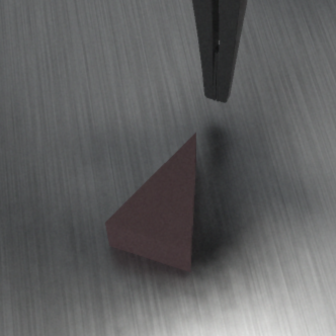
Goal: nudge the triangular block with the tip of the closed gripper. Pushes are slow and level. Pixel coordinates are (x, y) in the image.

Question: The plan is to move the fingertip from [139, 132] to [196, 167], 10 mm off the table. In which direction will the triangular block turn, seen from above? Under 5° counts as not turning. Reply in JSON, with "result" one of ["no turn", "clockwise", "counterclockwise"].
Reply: {"result": "clockwise"}
